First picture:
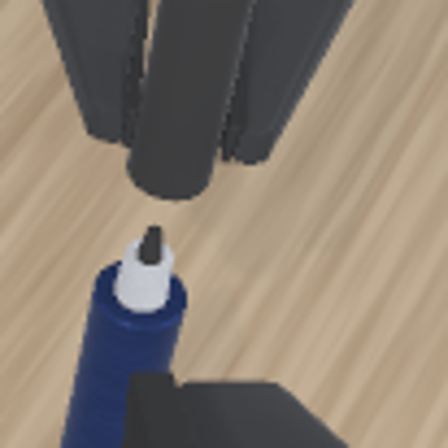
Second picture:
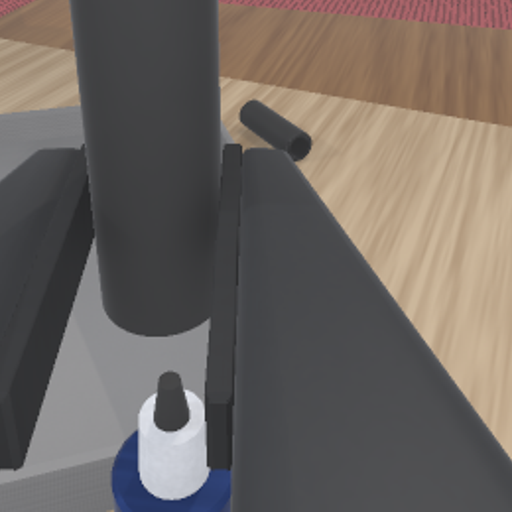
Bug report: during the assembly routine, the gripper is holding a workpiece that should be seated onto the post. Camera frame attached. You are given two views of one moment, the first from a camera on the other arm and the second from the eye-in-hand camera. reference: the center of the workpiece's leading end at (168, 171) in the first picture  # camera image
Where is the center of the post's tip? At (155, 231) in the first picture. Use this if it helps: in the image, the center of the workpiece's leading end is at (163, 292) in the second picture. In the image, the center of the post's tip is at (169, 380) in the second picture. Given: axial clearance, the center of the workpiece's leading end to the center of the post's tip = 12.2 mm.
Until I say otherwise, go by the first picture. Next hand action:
It's lined up and straight, so push it straight on.
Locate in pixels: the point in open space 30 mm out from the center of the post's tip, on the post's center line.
(189, 78)
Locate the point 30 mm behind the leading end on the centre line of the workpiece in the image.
(204, 9)
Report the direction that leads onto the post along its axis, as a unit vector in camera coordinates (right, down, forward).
[-0.04, 0.73, 0.68]
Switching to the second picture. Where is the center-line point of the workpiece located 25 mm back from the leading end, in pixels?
(149, 69)
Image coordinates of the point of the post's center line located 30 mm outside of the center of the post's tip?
(153, 140)
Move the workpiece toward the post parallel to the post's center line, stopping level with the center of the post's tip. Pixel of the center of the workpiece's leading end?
(169, 380)
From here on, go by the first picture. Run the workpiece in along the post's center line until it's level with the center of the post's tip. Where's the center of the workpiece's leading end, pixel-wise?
(155, 231)
